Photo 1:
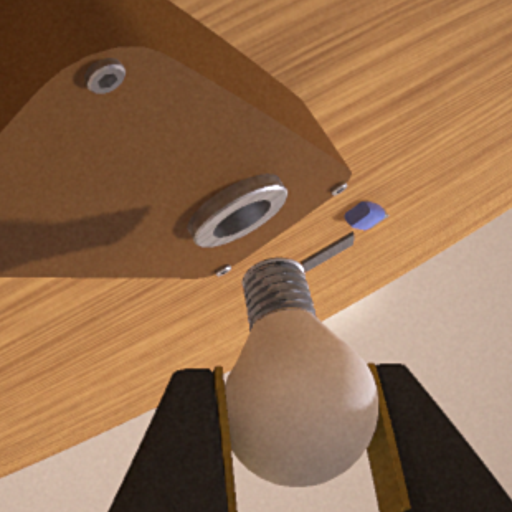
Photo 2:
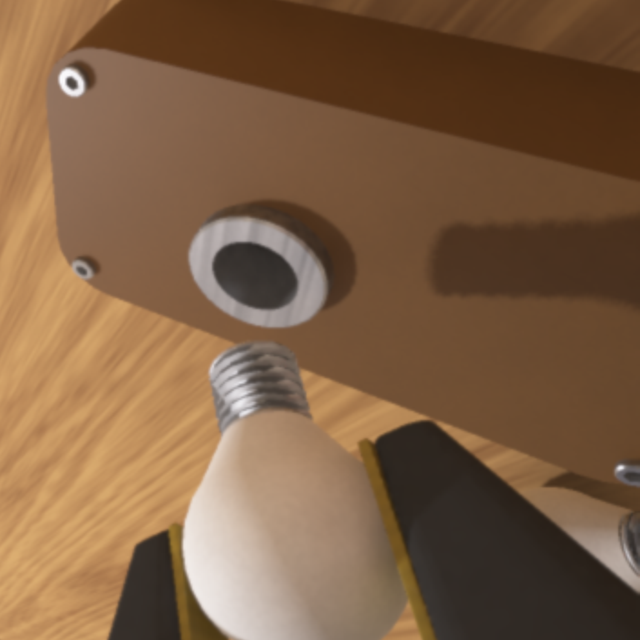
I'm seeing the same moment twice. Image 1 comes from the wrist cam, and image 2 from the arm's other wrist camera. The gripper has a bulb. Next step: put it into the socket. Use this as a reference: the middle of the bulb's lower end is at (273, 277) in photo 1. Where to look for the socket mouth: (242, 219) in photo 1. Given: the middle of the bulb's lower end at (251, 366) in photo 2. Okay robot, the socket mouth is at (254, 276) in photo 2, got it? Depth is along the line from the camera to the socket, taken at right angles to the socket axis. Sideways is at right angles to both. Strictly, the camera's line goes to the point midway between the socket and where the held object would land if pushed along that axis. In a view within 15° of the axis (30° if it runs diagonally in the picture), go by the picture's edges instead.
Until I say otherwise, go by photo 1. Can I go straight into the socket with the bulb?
No. Swing the bulb's tail end 13° to the right and 28° further from the camera, pivoting on its leading end. Shift the bulb 6 mm further from the camera. Then guide it straight in.
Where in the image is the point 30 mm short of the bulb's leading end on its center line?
(302, 426)
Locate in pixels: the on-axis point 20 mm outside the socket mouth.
(291, 306)
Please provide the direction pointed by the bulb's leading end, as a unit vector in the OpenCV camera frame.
[-0.01, -0.74, 0.67]
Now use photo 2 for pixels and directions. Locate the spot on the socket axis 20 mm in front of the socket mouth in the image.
(199, 373)
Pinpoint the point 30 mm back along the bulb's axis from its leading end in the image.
(300, 575)
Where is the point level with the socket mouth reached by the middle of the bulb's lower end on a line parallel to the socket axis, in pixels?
(287, 296)
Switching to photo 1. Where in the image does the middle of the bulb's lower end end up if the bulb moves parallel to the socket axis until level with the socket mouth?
(236, 211)
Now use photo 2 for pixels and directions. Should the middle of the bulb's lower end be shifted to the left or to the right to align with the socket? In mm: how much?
Left, 6 mm
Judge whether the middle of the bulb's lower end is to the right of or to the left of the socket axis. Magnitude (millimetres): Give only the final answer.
Right, 6 mm
